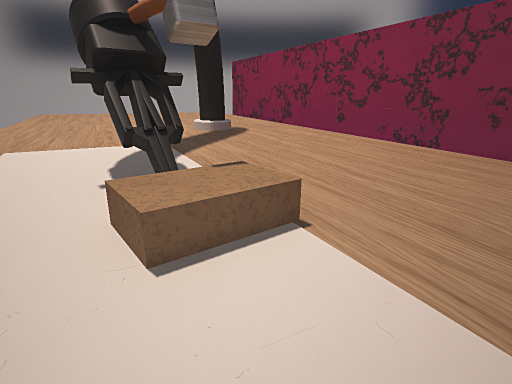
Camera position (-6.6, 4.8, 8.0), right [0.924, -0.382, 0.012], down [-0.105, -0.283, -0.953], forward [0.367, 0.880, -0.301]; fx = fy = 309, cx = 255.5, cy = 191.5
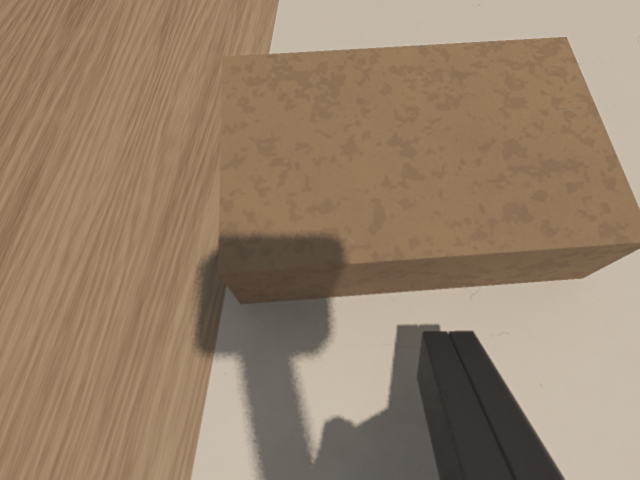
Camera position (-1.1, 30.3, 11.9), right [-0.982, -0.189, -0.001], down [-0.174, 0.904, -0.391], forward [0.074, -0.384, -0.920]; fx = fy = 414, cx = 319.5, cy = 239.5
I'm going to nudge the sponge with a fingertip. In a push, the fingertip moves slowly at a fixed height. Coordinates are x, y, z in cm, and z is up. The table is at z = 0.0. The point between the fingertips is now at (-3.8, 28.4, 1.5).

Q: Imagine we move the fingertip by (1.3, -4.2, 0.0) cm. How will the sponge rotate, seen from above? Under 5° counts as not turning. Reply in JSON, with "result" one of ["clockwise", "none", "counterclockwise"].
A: {"result": "none"}

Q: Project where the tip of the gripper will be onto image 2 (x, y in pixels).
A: (411, 198)

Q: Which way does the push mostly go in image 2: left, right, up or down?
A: up

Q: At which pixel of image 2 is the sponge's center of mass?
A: (405, 169)

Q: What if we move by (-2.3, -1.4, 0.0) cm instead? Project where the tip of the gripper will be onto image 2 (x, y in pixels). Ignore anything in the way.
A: (538, 317)

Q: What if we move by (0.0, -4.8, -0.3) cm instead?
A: (453, 193)
